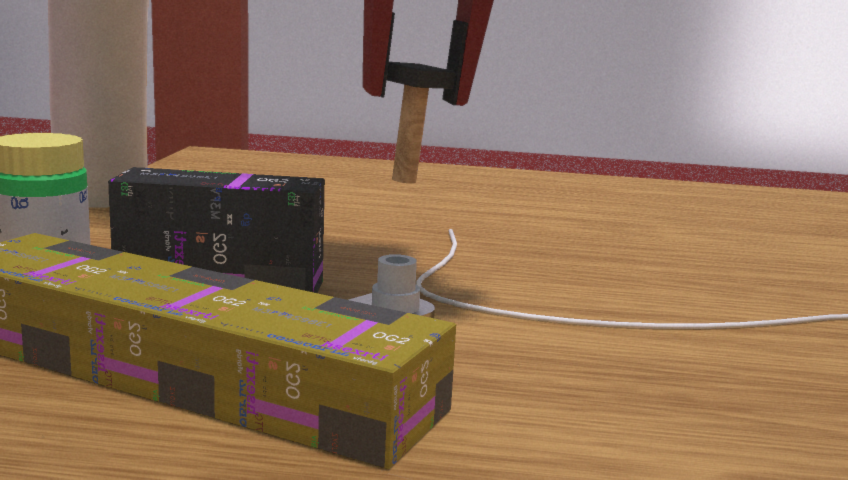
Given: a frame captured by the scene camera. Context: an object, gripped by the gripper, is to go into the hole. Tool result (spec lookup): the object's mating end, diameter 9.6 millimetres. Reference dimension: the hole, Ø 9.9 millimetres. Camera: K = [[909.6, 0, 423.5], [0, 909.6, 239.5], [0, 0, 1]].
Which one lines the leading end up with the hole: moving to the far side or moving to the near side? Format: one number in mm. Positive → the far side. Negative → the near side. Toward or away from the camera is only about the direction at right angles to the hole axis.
2.2
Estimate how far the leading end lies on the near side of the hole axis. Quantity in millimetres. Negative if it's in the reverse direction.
2.2
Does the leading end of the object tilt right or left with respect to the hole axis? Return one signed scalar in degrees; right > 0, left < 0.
-5.0
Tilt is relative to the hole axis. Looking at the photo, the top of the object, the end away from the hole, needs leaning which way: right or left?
left
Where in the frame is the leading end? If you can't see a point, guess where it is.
[404, 180]
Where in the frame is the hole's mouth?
[397, 260]
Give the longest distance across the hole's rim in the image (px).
24
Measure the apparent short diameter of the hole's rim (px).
7
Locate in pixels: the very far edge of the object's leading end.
[404, 178]
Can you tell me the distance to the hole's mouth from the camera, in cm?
36.7 cm
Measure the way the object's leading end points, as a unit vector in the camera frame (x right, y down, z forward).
[-0.14, 0.96, 0.26]
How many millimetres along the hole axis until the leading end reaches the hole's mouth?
33.3 mm
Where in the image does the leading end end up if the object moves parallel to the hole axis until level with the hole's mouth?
[400, 261]
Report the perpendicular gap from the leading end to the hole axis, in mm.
2.5
